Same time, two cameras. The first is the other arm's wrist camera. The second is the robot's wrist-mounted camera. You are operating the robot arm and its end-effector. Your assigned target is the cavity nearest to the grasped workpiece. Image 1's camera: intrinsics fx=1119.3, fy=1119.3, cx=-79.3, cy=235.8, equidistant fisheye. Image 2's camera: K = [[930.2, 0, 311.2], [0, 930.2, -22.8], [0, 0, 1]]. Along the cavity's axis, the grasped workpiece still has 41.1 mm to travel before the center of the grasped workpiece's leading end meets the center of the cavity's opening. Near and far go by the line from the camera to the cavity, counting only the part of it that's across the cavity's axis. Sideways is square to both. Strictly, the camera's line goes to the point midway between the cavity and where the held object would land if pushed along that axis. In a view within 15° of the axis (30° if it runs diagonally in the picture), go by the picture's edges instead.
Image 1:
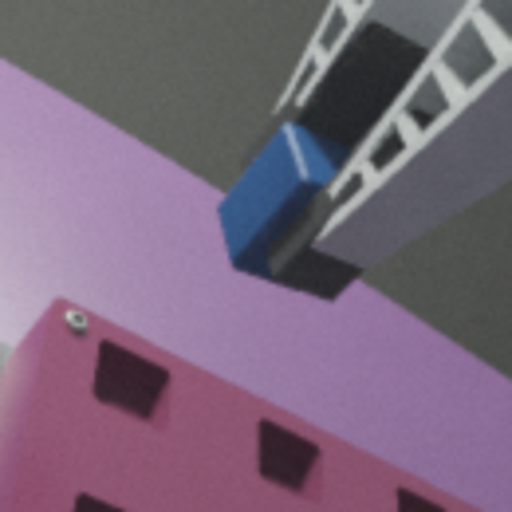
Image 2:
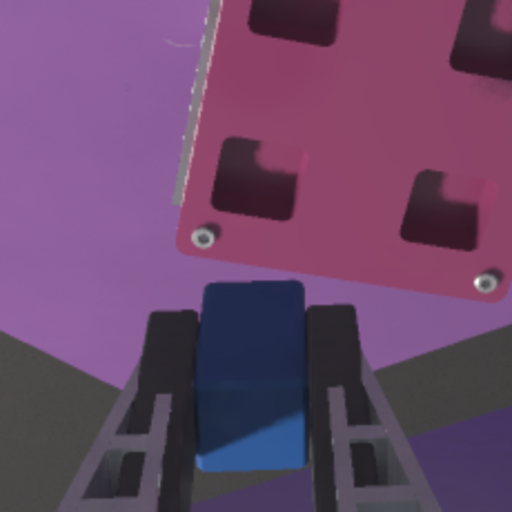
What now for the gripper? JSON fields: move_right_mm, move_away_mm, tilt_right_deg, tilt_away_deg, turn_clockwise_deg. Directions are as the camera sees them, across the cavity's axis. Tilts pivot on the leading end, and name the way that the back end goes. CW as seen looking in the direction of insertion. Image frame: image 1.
{"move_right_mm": 0.0, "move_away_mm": 0.0, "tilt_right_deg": 0, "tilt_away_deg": 0, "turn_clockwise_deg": 13}
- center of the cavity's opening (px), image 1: (133, 384)
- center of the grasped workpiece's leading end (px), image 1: (256, 250)
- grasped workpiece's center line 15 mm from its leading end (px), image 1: (307, 193)
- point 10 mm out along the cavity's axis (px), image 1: (161, 355)
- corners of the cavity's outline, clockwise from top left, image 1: (100, 335), (172, 371), (167, 435), (91, 398)
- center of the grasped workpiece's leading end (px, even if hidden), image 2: (255, 318)
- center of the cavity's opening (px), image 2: (258, 179)
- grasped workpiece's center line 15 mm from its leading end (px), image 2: (253, 390)
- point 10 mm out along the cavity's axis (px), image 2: (258, 207)
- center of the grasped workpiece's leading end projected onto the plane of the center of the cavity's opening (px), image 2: (258, 179)
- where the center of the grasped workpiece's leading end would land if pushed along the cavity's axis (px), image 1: (133, 384)
